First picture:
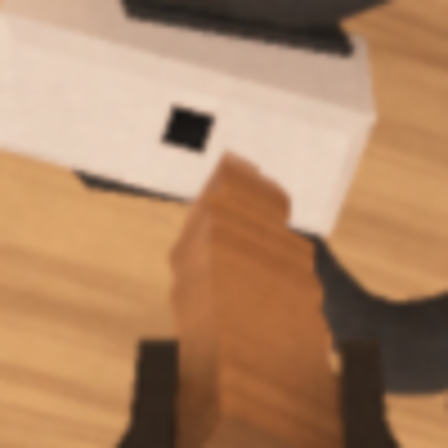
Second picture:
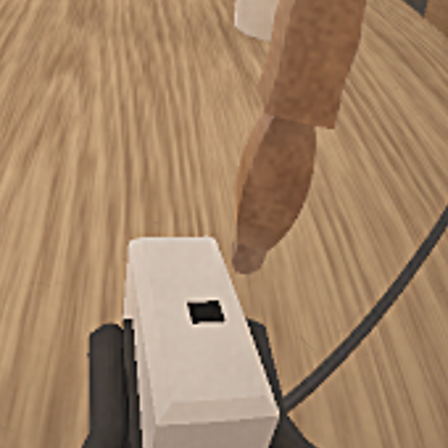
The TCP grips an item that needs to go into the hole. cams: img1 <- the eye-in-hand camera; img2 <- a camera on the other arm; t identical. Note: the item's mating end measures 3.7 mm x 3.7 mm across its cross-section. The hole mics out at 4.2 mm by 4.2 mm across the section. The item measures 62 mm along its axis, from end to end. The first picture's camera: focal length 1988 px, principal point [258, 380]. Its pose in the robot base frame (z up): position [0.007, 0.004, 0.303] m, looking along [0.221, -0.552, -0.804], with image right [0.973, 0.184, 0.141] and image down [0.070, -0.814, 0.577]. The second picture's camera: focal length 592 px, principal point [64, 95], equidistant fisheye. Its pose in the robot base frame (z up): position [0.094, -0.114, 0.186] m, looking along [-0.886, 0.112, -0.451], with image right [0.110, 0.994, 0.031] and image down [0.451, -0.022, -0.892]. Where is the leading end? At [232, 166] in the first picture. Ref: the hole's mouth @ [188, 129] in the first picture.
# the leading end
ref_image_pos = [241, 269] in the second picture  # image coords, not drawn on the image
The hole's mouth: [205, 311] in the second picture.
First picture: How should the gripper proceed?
Tilt the item's tail end 8 deg away from the camera, pivoting on its leading end. Turn it 13 deg counterclockwise, as seen from its tail end. Move the item 4.4 mm left and 1.3 mm away from the camera. Then guide it straight in.

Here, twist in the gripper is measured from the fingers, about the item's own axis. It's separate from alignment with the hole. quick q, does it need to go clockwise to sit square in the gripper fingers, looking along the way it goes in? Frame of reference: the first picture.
no
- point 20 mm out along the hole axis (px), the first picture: [184, 230]
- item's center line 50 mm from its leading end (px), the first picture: [256, 403]
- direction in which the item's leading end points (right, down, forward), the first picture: [-0.05, -0.45, 0.89]
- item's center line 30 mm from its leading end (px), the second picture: [313, 32]
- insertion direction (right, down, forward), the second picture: [-0.01, 0.94, 0.33]
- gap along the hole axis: 9.9 mm
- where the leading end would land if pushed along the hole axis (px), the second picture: [229, 329]
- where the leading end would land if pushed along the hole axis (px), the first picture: [232, 118]

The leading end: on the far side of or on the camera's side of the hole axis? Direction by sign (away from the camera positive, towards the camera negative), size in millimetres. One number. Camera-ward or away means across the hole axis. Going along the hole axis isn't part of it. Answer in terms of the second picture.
-2.9

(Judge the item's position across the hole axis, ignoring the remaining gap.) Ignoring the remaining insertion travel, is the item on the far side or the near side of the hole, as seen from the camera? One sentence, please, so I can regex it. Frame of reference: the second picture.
It is on the near side.
